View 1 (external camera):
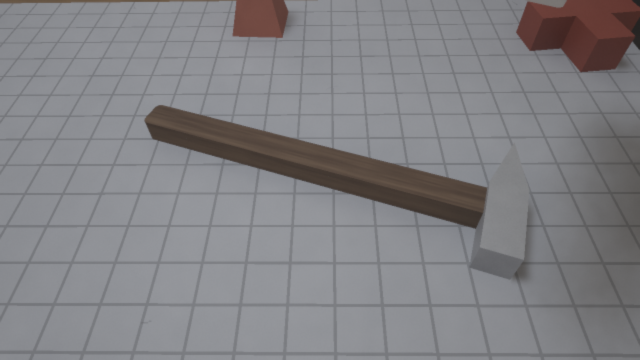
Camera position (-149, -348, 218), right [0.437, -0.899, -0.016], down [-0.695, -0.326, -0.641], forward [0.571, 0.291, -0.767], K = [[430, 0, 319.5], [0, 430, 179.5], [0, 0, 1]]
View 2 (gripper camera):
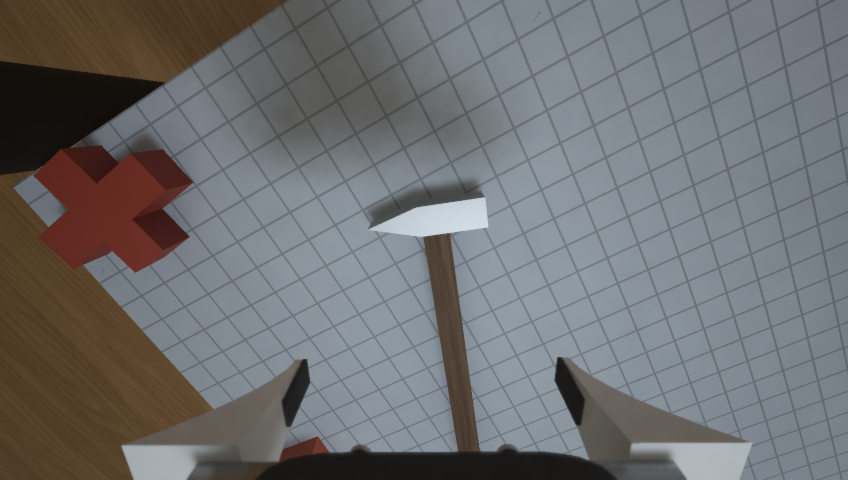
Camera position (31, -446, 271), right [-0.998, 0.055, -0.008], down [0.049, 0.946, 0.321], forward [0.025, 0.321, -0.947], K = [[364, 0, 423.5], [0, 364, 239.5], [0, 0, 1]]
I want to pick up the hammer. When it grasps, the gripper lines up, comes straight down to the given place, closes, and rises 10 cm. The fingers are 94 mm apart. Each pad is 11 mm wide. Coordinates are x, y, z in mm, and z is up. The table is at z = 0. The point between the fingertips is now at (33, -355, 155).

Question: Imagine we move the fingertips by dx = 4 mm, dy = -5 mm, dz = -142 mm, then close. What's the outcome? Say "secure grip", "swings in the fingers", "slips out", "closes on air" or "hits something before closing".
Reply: secure grip

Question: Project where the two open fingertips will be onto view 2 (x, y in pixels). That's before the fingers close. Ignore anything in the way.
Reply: (360, 239) and (486, 238)

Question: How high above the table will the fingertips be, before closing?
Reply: 13 mm
